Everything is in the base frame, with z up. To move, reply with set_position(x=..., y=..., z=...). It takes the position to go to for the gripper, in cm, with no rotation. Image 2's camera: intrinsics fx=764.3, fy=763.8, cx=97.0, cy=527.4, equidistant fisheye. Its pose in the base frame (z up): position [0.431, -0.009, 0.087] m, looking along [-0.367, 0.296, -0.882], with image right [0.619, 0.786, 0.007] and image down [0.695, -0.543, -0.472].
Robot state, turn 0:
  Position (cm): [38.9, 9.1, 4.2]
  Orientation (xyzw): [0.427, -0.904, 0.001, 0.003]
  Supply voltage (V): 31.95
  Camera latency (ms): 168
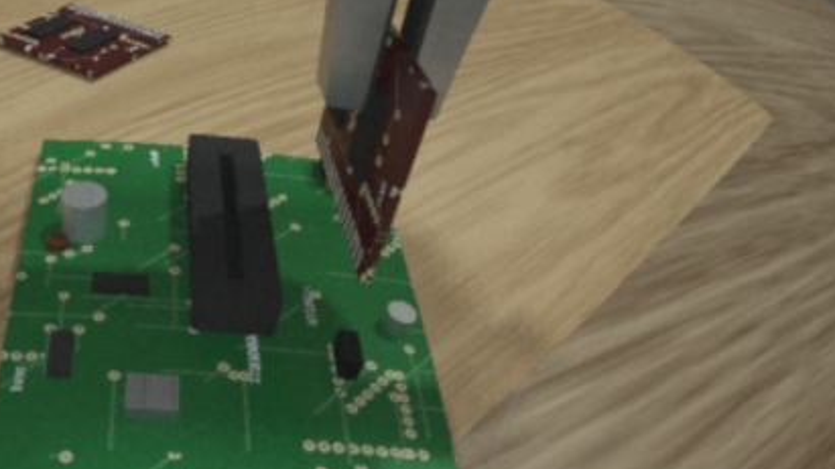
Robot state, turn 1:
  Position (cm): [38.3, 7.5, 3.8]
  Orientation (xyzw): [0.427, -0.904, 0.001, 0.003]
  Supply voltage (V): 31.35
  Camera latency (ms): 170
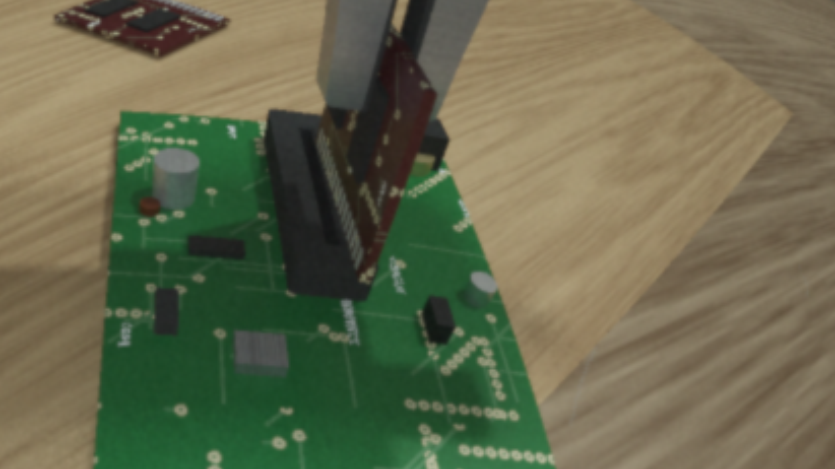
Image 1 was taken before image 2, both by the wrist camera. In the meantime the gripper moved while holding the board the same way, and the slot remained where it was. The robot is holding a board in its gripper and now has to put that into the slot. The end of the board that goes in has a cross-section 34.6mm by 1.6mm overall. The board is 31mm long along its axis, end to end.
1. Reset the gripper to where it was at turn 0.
set_position(x=38.9, y=9.1, z=4.2)

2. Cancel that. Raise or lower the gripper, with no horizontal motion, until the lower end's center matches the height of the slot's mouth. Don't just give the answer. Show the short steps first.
Now at [38.3, 7.5, 3.8]
Move by [0.0, 0.0, -0.8]
x: 38.3 + 0.0 = 38.3
y: 7.5 + 0.0 = 7.5
z: 3.8 - 0.8 = 3.0
Answer: set_position(x=38.3, y=7.5, z=3.0)
